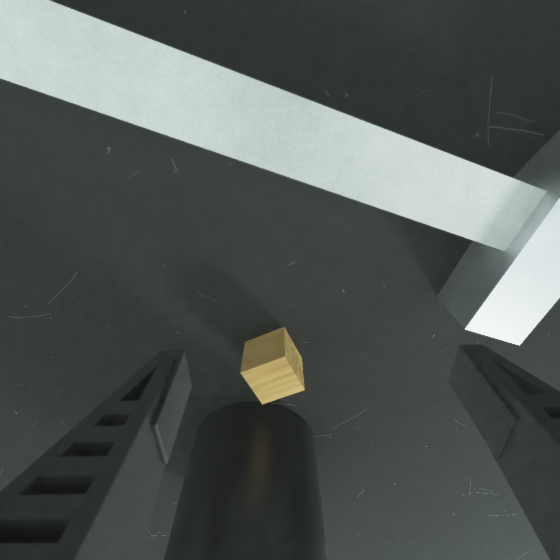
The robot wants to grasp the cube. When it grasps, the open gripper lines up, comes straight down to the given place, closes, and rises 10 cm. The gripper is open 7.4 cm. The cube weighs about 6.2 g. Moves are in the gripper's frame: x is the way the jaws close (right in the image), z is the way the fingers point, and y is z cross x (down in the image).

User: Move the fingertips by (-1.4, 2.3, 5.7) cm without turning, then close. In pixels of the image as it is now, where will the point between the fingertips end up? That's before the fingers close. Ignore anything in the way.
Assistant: (275, 320)

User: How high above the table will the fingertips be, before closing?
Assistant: 0.5 cm

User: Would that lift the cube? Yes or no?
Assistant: No

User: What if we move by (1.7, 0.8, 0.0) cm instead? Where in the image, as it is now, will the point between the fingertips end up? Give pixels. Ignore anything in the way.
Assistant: (379, 384)

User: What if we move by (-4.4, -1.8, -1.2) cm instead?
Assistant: (133, 344)

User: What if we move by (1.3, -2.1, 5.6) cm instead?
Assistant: (339, 228)

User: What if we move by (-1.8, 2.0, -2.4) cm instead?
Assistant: (255, 498)

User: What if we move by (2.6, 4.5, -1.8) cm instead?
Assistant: (409, 525)
